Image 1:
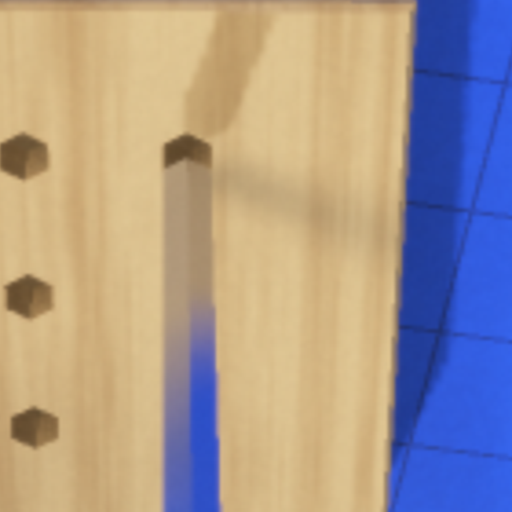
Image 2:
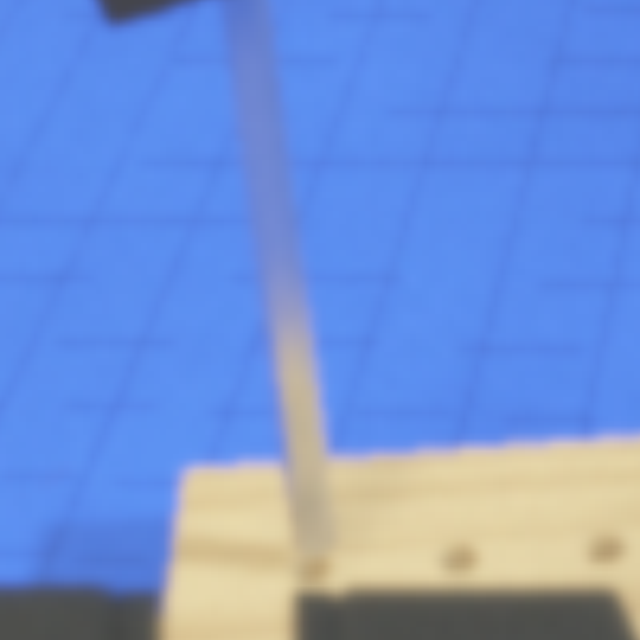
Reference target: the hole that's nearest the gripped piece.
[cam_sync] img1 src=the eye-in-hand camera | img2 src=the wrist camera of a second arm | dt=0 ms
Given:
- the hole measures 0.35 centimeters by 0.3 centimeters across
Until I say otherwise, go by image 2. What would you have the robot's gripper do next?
It's lined up and straight, so slide it straight in.
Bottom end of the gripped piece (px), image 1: (187, 179)
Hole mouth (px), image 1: (187, 157)
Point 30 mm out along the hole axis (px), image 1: (183, 480)
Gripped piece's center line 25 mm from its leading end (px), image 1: (190, 450)
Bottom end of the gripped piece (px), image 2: (315, 547)
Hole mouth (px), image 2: (312, 568)
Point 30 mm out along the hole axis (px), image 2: (258, 203)
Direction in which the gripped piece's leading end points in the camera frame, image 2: [0.12, 0.90, 0.42]
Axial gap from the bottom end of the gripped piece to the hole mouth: 1.8 mm
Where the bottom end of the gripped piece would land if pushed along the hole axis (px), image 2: (318, 567)
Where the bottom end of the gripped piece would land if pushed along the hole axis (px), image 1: (187, 163)
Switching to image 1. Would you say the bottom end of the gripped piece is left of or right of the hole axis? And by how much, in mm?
0.0 mm
